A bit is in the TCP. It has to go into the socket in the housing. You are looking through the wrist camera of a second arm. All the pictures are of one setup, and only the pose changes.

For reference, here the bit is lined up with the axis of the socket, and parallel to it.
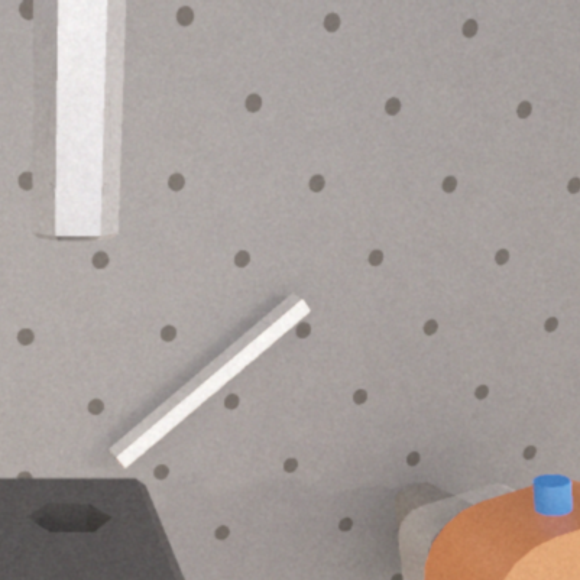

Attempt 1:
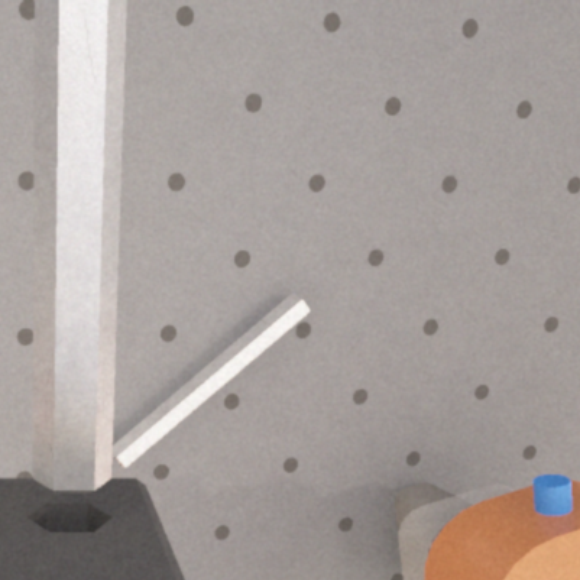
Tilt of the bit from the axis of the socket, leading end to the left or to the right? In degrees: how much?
0°

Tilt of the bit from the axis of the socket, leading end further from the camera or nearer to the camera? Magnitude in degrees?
0°

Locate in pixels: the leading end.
(71, 482)
